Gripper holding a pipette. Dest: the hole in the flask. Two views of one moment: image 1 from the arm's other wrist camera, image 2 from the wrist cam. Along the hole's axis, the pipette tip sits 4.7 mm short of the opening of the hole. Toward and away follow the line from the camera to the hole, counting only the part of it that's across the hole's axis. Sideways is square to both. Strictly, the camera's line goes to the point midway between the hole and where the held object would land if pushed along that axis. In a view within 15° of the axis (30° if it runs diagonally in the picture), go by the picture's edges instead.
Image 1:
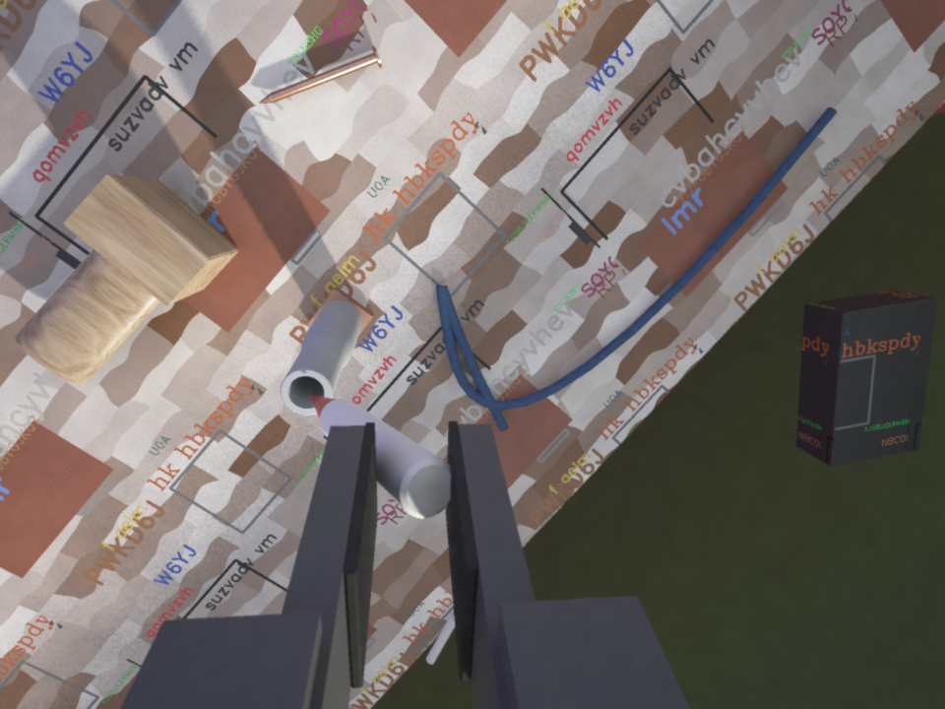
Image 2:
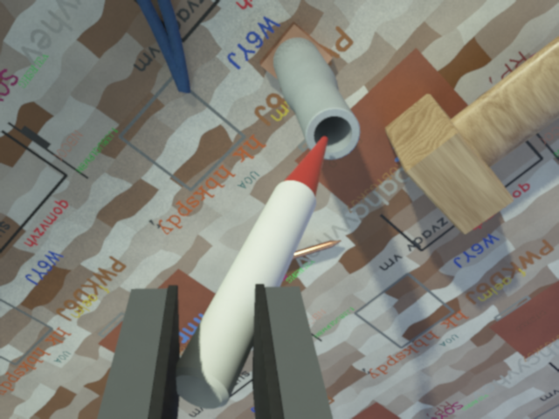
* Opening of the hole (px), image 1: (306, 392)
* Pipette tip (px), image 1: (314, 398)
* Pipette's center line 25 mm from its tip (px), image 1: (334, 414)
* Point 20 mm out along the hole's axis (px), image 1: (294, 418)
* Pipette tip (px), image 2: (324, 139)
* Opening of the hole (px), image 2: (333, 134)
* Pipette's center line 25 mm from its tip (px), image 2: (301, 185)
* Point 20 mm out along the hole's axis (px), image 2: (345, 160)
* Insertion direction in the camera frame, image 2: [-0.10, -0.48, 0.87]
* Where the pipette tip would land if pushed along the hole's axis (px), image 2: (322, 133)
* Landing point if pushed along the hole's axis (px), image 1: (316, 392)
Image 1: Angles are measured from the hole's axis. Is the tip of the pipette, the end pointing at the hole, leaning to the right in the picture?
No
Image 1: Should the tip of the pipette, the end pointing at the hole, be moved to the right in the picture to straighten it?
Yes
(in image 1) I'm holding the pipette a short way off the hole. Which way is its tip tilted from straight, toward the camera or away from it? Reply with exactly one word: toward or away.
away
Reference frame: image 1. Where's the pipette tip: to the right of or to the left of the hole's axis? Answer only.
Right
